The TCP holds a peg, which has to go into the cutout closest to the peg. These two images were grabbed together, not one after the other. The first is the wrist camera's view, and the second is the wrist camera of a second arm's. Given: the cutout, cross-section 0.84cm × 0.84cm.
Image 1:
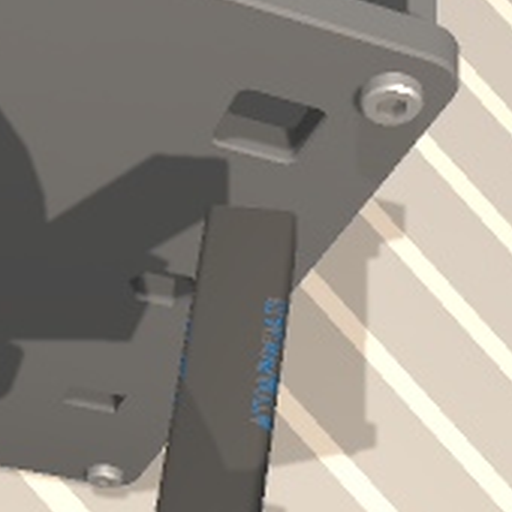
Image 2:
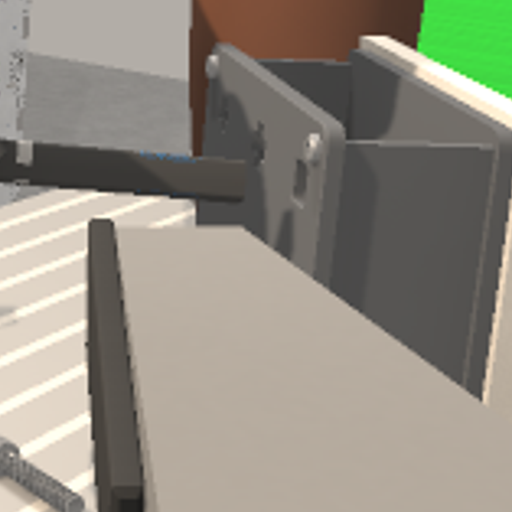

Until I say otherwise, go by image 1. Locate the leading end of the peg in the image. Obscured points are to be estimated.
(252, 235)

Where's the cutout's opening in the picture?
(267, 127)

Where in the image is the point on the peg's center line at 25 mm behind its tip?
(214, 483)

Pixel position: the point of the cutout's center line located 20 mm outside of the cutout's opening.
(258, 316)

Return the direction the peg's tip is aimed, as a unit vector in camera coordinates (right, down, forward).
[0.13, -0.89, 0.44]

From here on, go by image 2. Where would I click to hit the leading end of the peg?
(242, 182)

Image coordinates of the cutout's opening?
(299, 182)

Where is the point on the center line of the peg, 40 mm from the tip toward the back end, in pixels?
(43, 165)

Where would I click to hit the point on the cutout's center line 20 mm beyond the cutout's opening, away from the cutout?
(202, 180)

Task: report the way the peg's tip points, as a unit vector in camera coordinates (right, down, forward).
[0.99, 0.09, 0.05]

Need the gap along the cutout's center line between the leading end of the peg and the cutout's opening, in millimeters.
11.6 mm

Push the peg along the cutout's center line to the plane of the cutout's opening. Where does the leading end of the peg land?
(298, 184)

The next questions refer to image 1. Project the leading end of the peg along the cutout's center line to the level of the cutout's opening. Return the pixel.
(257, 128)

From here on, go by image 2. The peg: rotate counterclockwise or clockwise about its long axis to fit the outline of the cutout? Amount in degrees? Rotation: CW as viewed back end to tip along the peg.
Clockwise, 22°

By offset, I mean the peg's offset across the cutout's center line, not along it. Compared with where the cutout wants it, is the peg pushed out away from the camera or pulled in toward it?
Pushed out

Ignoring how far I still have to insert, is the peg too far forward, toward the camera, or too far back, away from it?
It's too far back.

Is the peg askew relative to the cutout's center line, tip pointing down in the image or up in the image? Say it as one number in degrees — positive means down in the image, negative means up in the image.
+3

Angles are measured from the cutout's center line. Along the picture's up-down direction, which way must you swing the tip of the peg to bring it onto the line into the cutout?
Upward

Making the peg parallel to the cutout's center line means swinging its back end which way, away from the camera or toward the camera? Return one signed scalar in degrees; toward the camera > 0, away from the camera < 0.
+5

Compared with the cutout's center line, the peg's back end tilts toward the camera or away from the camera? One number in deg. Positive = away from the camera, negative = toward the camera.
+5

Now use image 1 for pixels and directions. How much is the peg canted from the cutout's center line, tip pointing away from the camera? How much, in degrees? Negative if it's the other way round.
+4
